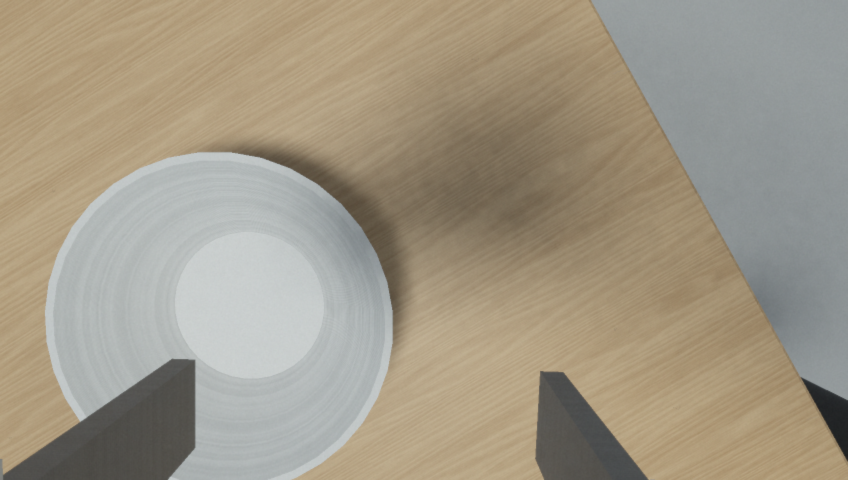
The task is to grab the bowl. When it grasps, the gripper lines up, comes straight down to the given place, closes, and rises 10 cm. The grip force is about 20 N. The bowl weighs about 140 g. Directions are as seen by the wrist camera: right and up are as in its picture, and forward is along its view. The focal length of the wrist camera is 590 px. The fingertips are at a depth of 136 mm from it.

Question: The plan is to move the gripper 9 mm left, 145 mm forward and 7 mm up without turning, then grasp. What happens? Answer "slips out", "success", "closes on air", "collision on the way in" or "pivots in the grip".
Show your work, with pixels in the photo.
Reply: Open fingertips: [294, 303] and [459, 309]
Their height above the table: 30 mm
Way in: clear.
The fingers overlap it by 20 mm from their tips.
Width at the pads: 21 mm
Once gripped, the pads press on it about 20° from head-on.
Weight: about 140 g
Center of mass: [239, 313], 67 mm horizontally from the middle of where it's gripped
That's more twist than the pads can resist.
Answer: pivots in the grip

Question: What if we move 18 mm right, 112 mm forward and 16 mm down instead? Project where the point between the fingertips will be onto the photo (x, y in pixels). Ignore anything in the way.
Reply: [434, 371]

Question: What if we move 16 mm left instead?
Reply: [299, 409]

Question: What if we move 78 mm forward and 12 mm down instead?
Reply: [386, 381]

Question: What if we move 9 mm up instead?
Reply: [367, 369]
